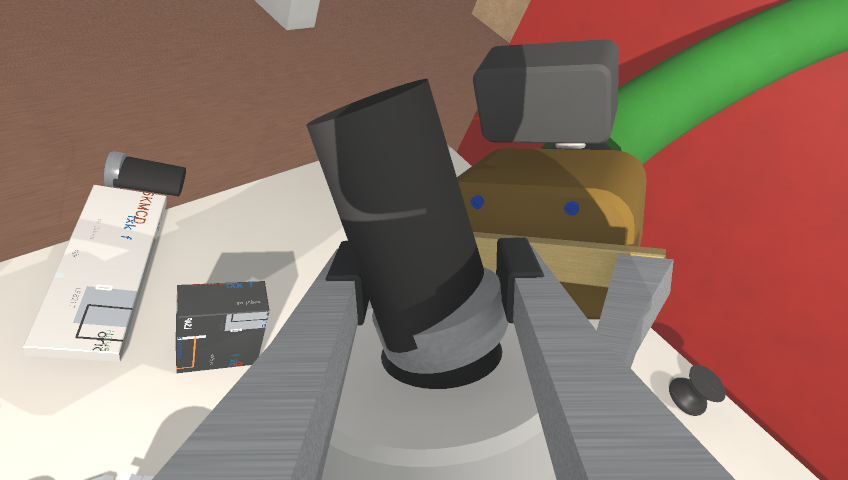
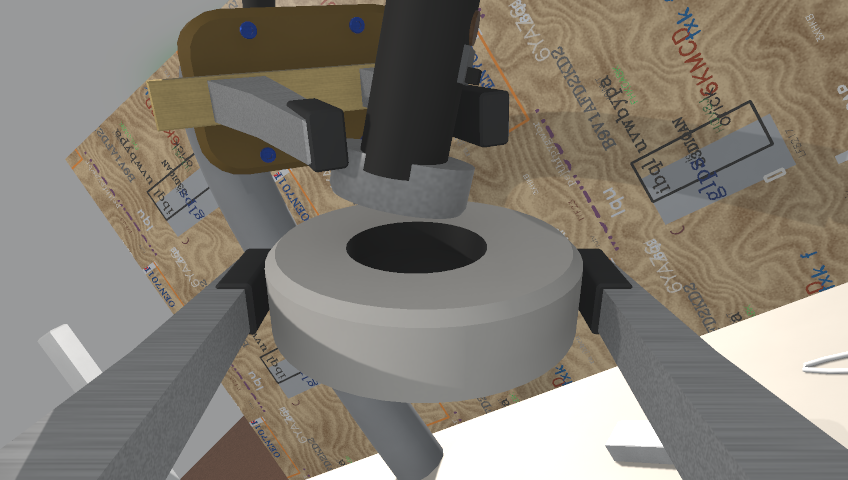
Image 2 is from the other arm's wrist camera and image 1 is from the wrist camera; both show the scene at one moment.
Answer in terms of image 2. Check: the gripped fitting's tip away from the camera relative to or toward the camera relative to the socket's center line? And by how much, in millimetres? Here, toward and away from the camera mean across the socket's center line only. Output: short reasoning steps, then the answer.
Image 2: tip at (397, 199), socket at (416, 244)
Image 1: tip at (447, 334), socket at (441, 351)
Let g be the gap along the axis, d the offset away from image 2's camera, and s the offset to the right in image 2
s ≈ -3.8 mm
In image 2 it looks 9.3 mm out along the axis: 0.93 g + 0.37 d + 0.01 s = 9.3
In image 1 it looks 3.6 mm out along the axis: 0.84 g - 0.5 d + 0.22 s = 3.6
Solving: g = 8.1 mm, d = 4.8 mm
Final answer: 4.8 mm away
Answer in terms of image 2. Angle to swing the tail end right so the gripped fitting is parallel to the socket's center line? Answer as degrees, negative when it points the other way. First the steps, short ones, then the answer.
Tip at (397, 199)
30 mm back along its center line: (426, 48)
If it were straight, that would be at (394, 44)
The difference has a component of 31.7 px right
At about 5.29 px/mm, that's 31.7 / 5.29 = 6.0 mm
Its tail end leans asin(6.0 / 30) = 12° that way, so its tip points left
Final answer: -12
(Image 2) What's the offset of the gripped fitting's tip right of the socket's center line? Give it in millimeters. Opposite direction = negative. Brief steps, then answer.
Tip at (397, 199), socket at (416, 244)
Gap along the axis ≈ 8.1 mm
Pushed straight in, it lands at (398, 236)
Its miss has a component of 18.2 px left
Scale that way ≈ 4.81 px/mm
Offset = 18.2 / 4.81 = 3.8 mm
Final answer: -3.8
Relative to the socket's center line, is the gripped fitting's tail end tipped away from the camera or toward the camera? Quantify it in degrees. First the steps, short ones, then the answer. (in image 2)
If it were straight, the gripped fitting would be seen about 73° from end-on
It's seen about 78° from end-on
Its tail end leans 78 - 73 = 5° away from the camera, so its tip points toward the camera
Final answer: 5° away
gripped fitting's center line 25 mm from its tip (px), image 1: (414, 232)
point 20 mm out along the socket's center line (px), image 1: (436, 274)
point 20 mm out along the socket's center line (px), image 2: (416, 146)
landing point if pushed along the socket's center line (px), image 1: (449, 365)
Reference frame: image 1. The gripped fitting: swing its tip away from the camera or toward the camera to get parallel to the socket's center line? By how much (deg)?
0°
